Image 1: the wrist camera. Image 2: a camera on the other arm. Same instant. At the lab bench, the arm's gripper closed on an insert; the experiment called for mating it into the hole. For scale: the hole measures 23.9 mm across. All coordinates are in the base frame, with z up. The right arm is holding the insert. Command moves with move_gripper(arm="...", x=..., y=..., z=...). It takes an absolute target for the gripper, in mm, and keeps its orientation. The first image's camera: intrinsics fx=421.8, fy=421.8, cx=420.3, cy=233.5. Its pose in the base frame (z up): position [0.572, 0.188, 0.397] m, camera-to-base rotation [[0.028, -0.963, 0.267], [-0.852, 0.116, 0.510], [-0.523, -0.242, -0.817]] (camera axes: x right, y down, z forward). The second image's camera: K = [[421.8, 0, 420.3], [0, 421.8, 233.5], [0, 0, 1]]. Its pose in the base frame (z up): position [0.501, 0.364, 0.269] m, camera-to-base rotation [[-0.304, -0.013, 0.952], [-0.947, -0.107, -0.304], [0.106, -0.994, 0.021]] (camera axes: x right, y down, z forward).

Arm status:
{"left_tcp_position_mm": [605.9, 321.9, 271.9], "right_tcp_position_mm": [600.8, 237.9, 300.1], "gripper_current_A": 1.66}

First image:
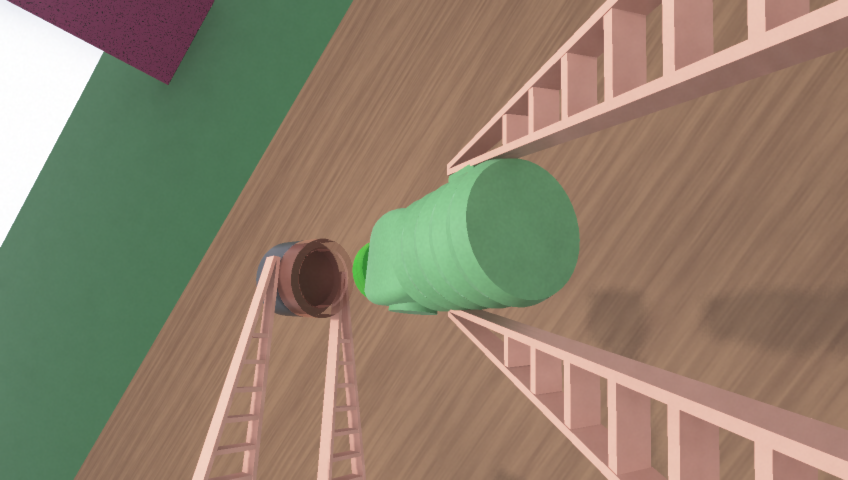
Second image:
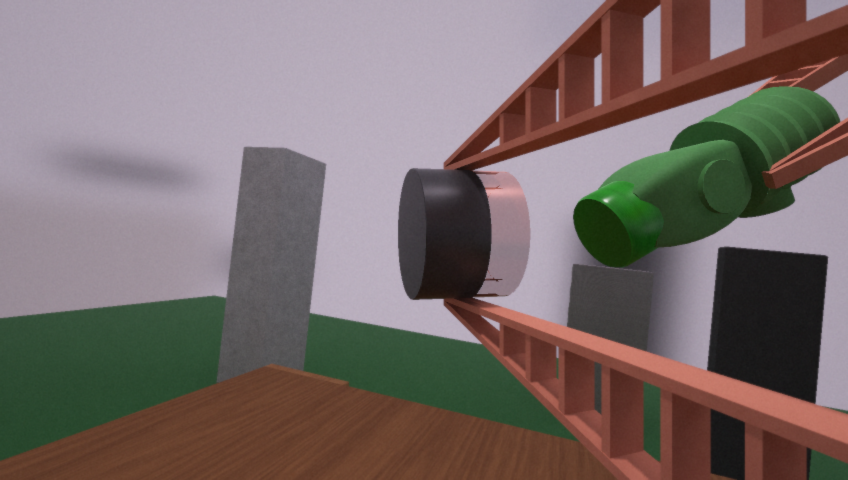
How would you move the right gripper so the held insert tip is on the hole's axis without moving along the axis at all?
move_gripper(arm="right", x=598.8, y=238.0, z=300.0)
